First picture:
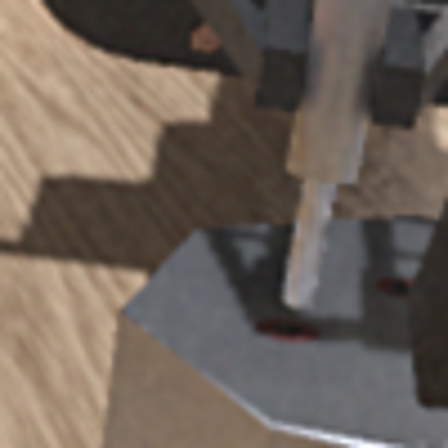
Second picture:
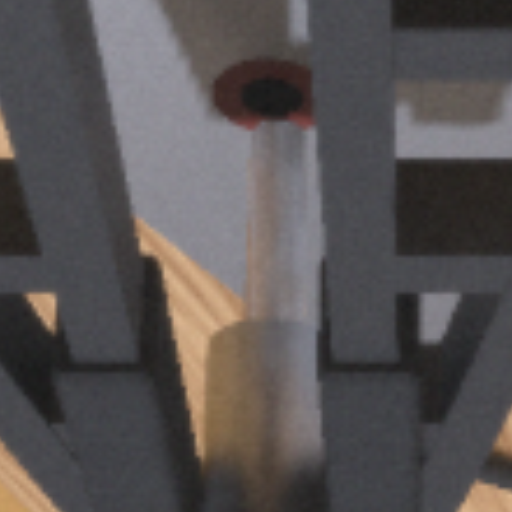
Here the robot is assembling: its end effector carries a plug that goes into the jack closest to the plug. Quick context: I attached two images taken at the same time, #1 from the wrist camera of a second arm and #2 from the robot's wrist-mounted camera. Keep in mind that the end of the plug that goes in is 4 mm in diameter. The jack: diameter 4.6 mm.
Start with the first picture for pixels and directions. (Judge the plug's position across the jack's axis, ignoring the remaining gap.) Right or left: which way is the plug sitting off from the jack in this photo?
right
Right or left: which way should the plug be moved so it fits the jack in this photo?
left
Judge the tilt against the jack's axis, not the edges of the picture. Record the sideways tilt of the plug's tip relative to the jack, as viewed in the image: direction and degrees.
Left, 2°
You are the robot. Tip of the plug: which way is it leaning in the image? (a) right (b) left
b
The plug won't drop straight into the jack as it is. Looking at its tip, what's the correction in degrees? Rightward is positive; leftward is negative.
+2°
